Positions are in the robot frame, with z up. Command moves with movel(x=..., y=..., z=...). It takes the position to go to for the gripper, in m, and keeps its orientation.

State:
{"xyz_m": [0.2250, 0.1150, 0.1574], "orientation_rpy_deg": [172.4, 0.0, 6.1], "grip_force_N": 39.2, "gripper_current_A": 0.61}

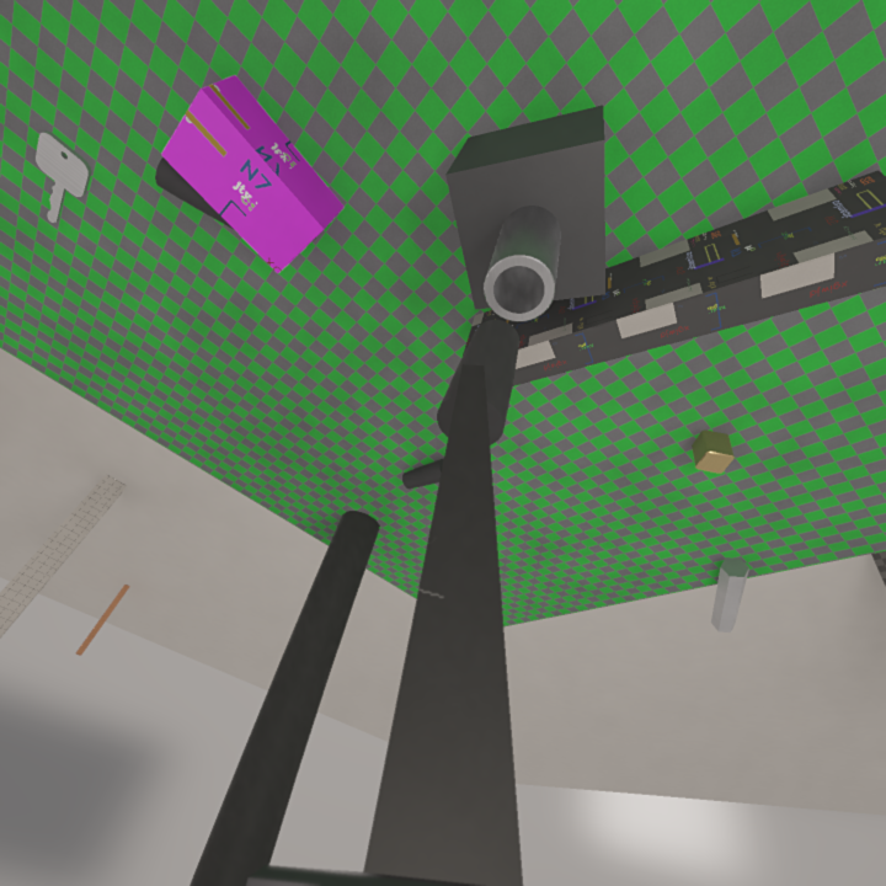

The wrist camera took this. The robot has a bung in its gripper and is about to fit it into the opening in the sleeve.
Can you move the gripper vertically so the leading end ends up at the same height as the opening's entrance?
movel(x=0.2250, y=0.1150, z=0.1296)
